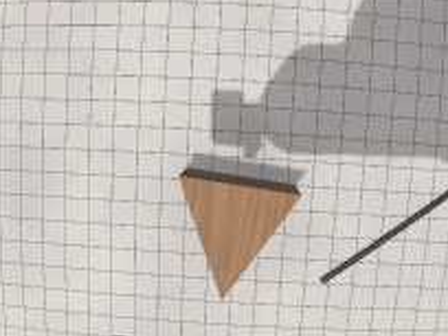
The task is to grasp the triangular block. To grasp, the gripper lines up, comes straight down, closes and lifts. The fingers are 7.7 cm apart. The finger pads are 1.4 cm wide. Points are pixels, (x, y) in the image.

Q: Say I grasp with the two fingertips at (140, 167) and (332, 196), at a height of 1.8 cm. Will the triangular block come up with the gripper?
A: Yes.
